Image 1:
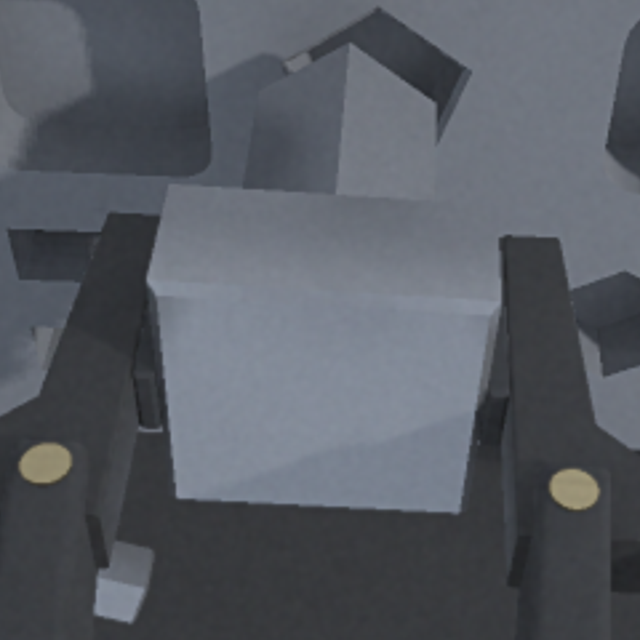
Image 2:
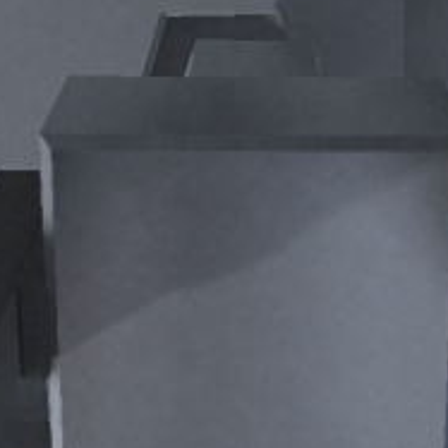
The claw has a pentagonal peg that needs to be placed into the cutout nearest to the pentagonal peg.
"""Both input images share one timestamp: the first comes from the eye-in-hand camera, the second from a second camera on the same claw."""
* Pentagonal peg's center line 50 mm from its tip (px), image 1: (322, 399)
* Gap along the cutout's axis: 6.2 mm
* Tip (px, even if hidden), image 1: (347, 115)
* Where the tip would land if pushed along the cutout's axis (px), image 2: (253, 96)
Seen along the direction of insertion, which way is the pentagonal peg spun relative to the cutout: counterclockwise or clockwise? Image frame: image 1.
It's spun clockwise.
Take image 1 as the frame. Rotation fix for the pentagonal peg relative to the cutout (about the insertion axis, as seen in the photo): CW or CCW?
CCW
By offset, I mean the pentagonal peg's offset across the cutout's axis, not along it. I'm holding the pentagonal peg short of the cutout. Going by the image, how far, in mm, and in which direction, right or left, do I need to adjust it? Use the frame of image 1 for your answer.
3.6 mm, right
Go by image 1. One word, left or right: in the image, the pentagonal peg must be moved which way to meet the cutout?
right
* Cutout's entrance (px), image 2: (225, 91)
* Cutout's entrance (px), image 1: (375, 93)
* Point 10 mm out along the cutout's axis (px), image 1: (373, 138)
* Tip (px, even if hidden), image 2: (253, 112)
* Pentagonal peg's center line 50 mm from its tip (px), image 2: (253, 321)
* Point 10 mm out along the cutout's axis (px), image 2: (224, 118)
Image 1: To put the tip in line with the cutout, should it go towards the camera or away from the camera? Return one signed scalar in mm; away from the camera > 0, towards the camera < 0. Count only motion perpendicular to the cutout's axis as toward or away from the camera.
0.5
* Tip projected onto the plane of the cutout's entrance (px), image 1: (349, 87)
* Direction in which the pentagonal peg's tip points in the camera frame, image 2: [0.00, -0.25, 0.97]
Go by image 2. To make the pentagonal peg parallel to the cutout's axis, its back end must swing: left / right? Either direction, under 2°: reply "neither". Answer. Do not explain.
neither
